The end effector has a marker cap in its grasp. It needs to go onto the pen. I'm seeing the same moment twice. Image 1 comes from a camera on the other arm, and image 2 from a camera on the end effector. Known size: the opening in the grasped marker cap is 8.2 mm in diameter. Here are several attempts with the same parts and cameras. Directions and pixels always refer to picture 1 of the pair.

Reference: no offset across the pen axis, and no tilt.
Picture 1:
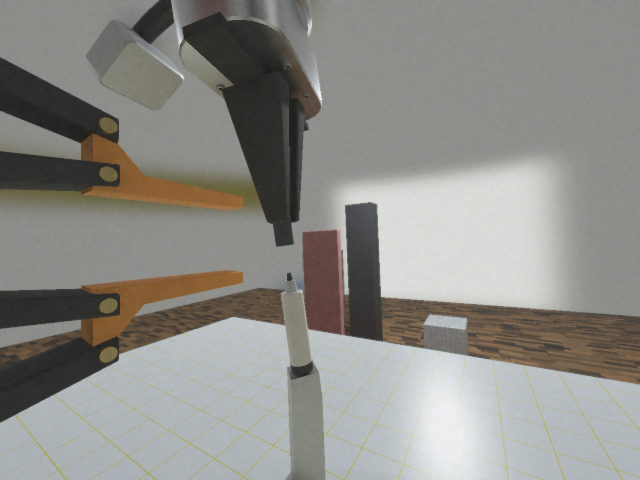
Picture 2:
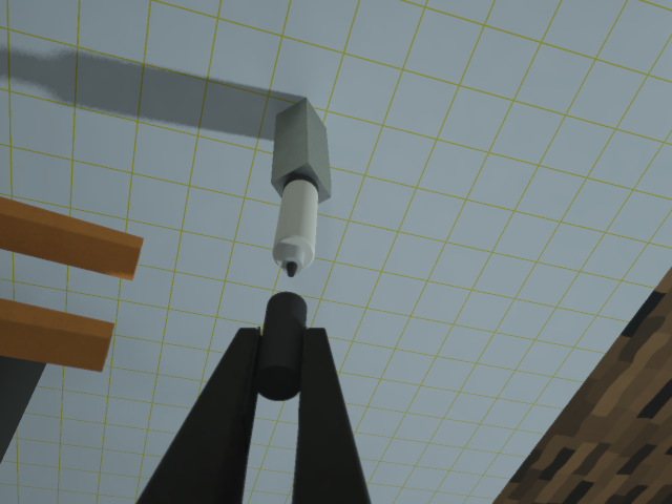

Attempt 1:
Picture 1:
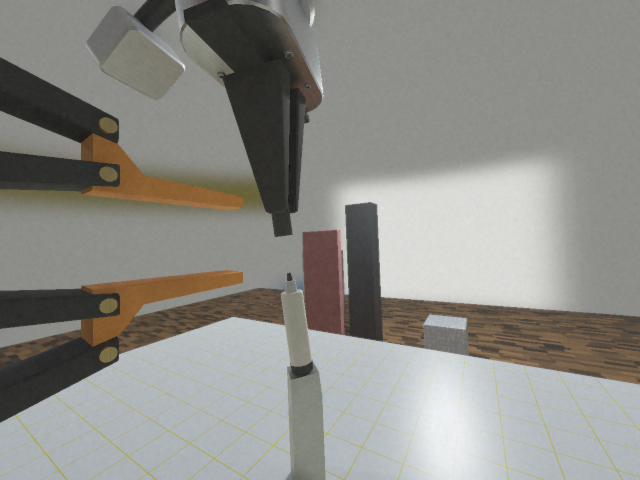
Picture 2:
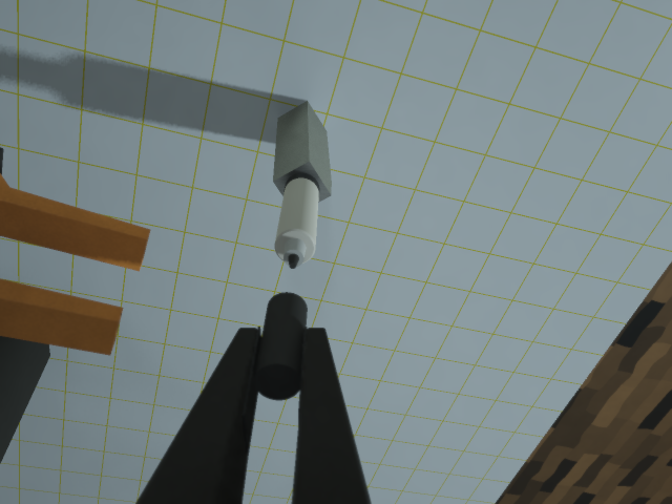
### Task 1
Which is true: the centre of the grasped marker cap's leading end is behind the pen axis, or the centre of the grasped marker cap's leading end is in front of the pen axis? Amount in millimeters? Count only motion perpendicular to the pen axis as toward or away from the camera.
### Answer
0 mm

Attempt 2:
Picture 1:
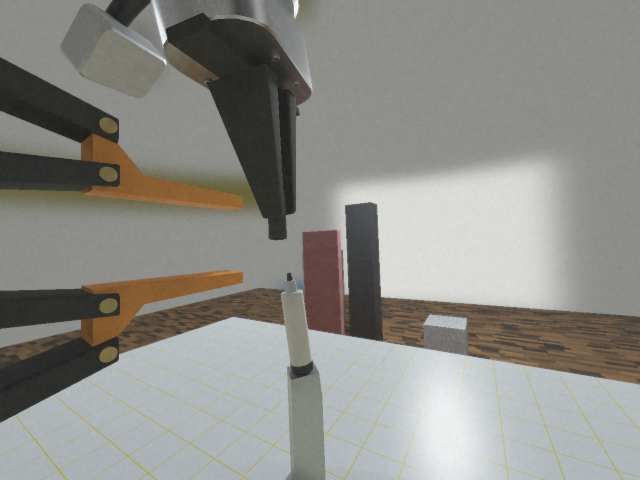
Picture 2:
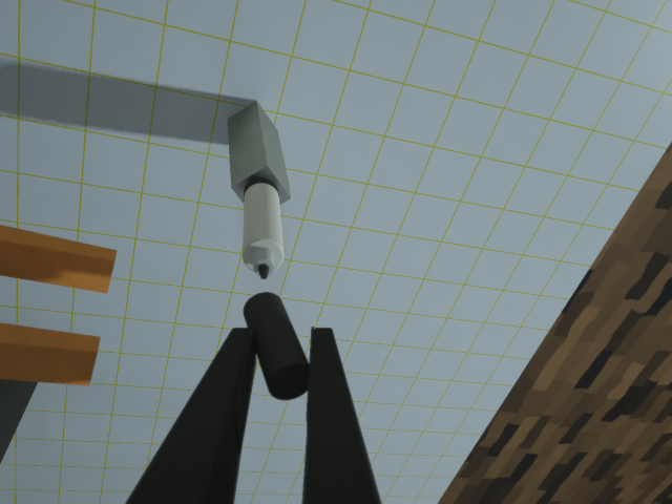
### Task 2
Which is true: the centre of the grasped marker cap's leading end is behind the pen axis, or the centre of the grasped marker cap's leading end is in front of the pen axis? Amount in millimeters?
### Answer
1 mm behind

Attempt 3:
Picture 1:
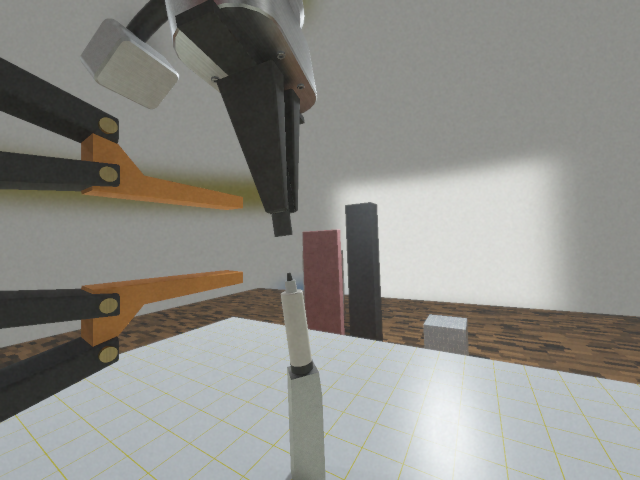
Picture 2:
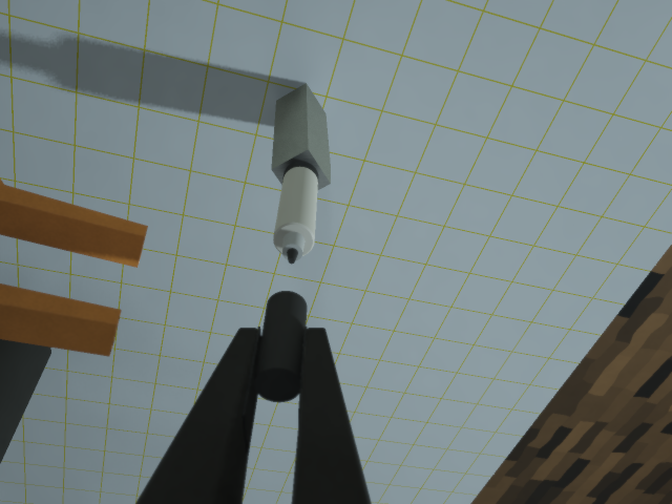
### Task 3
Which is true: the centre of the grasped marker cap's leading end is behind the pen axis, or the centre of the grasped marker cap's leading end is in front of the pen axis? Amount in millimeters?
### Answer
0 mm

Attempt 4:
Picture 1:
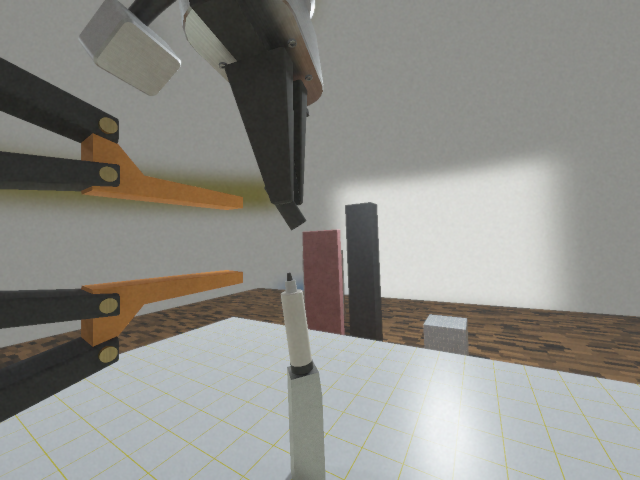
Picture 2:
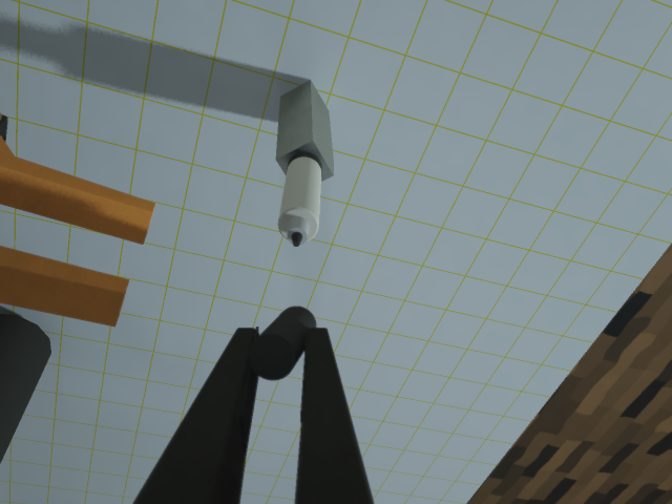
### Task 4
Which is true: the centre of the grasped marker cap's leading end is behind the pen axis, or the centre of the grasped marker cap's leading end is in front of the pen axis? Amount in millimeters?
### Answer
2 mm in front
